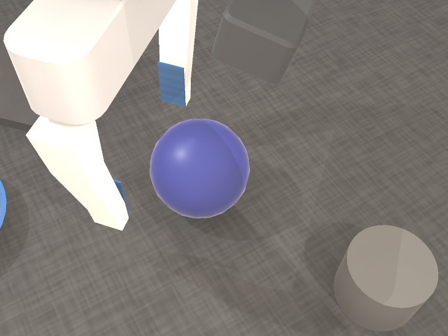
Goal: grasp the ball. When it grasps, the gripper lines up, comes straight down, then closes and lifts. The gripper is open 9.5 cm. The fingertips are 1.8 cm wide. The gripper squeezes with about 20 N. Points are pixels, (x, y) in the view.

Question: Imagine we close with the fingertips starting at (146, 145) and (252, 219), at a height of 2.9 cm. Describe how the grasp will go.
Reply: It's held firmly, and lifts cleanly.
